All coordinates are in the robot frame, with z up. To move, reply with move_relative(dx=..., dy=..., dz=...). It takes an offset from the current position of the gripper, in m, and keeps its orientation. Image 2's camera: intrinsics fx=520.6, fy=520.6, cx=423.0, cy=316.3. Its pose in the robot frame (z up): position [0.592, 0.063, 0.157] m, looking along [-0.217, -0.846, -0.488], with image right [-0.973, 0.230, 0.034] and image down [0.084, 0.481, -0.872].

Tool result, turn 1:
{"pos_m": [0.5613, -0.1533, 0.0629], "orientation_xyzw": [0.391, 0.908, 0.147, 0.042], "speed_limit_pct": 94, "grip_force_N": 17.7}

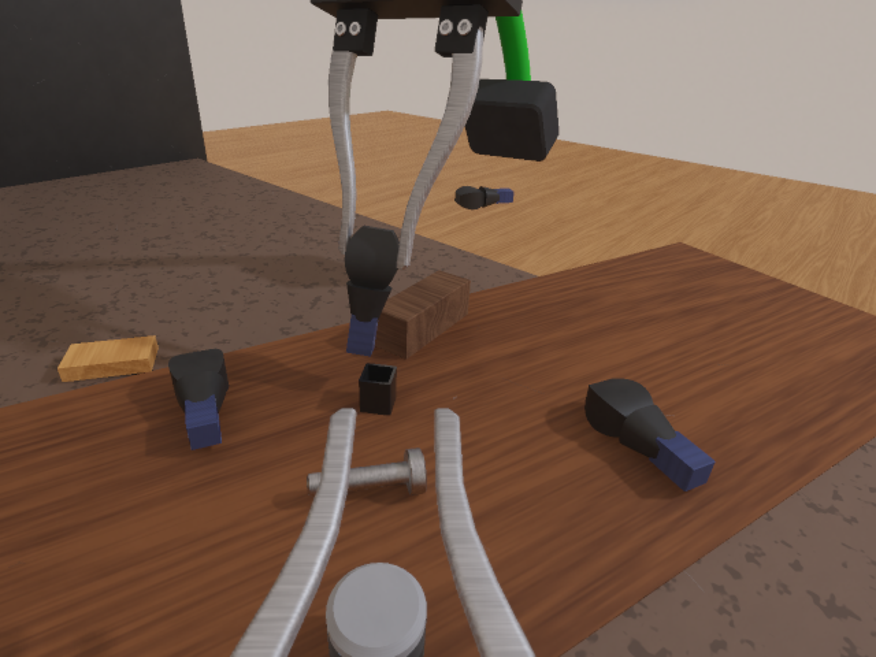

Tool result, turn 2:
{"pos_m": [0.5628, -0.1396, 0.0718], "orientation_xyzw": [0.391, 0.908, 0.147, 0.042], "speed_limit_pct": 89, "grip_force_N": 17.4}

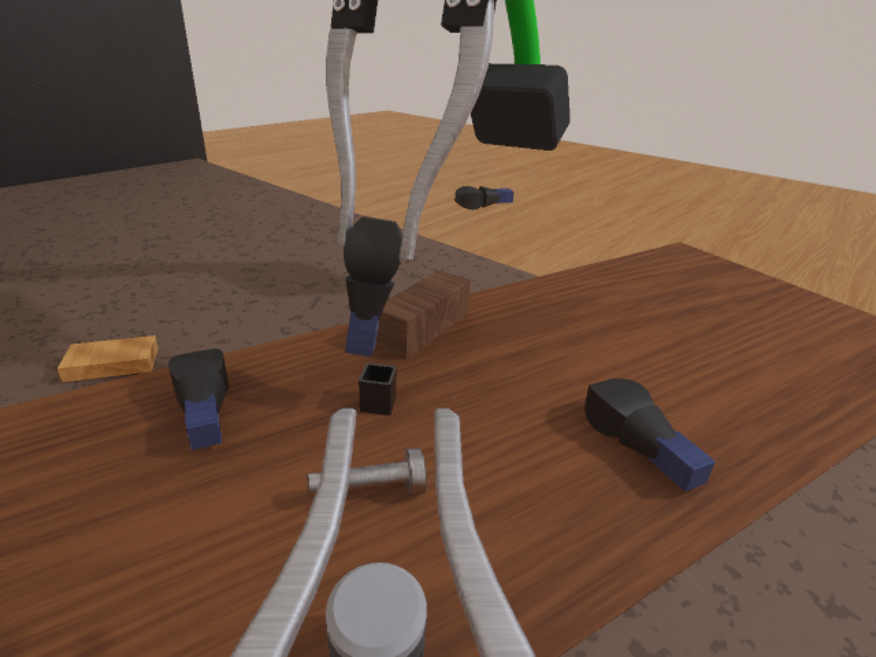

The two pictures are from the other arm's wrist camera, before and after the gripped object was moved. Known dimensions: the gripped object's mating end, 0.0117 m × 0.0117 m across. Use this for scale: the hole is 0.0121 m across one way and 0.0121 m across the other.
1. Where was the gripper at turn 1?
[0.5613, -0.1533, 0.0629]
